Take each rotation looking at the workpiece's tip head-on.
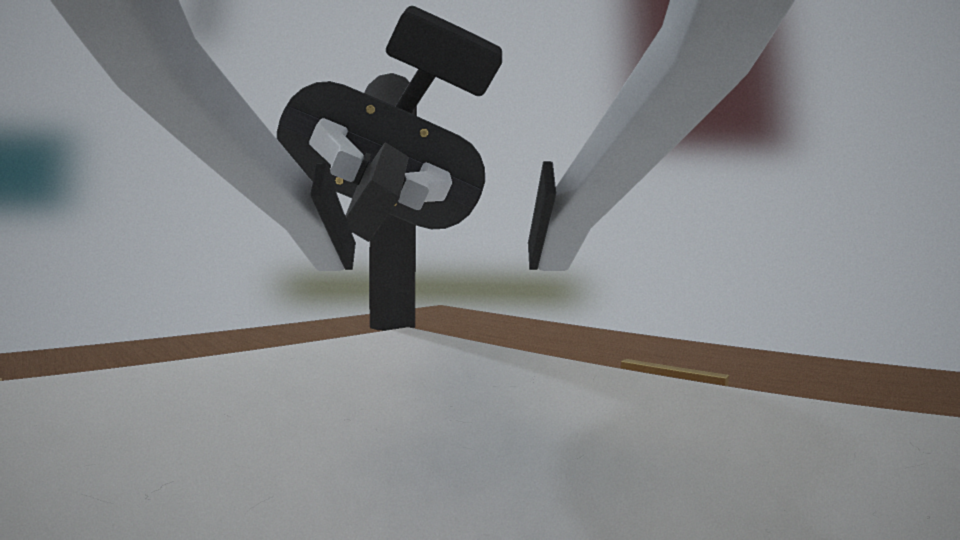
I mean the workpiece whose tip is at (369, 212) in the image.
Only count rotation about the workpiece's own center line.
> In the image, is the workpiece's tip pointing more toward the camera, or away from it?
Toward

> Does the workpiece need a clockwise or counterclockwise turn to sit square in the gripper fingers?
Counterclockwise

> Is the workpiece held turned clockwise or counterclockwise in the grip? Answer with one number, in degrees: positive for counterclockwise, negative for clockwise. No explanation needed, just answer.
-9
